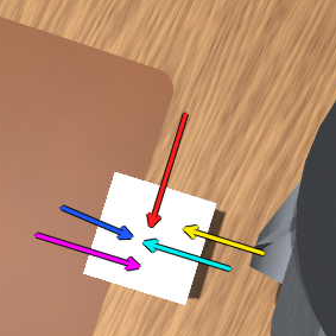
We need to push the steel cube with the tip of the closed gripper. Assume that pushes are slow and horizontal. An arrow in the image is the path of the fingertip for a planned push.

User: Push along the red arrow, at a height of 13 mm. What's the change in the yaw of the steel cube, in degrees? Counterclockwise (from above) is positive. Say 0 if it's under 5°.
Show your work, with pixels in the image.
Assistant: The push goes from [185, 114] to [151, 225].
In the image, it goes mostly down.
The center of mass is at [147, 241].
The push's line passes through the center of mass.
Pushing down, through the center of mass, slides it with almost no turn.
Answer: 0
